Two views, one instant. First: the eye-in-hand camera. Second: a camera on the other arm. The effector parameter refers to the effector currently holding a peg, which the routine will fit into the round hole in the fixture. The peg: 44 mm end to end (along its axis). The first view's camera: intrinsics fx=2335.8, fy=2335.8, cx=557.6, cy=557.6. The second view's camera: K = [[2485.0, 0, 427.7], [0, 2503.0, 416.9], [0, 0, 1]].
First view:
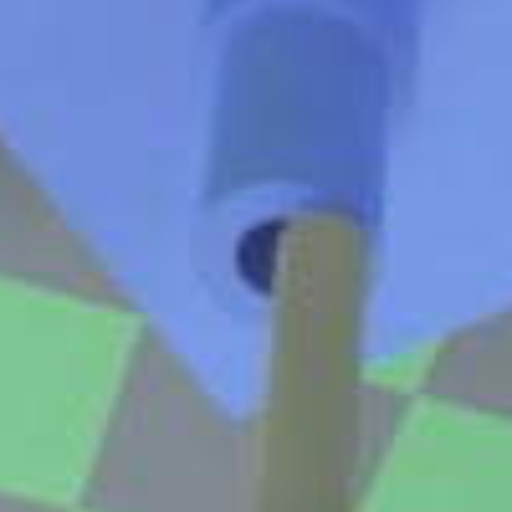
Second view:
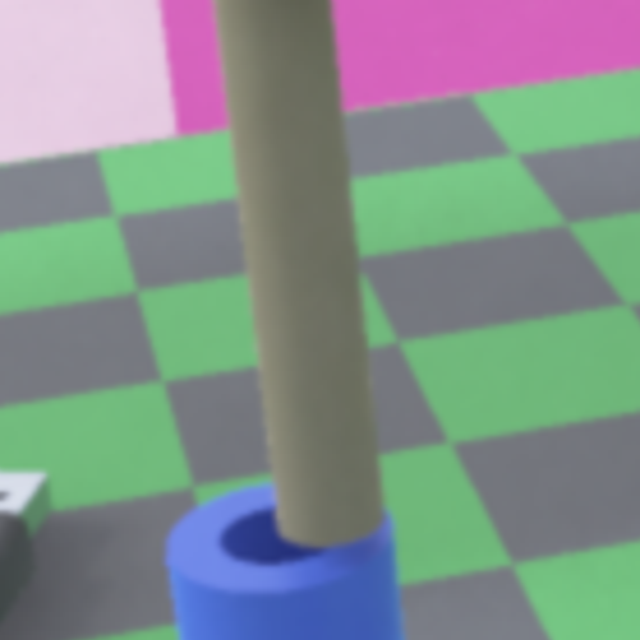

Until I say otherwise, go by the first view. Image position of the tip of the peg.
(324, 248)

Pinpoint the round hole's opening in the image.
(286, 260)

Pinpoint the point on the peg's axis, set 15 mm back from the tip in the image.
(312, 391)

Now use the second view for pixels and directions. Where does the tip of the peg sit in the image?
(332, 520)

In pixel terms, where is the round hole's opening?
(280, 534)

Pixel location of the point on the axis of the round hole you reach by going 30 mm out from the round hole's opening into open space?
(220, 47)

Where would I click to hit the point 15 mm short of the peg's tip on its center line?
(305, 283)

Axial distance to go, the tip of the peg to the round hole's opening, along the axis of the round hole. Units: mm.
1 mm

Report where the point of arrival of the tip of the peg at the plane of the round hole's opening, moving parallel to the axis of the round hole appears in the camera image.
(334, 540)

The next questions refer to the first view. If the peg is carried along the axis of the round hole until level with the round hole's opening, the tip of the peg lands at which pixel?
(325, 236)

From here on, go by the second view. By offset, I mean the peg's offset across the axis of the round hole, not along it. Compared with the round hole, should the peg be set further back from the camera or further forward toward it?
Further back

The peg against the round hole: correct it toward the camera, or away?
away

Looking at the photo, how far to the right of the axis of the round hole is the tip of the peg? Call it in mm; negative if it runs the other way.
3

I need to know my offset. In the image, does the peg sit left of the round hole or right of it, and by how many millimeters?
Right of it, 3 mm

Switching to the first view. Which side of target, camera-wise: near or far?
Near.
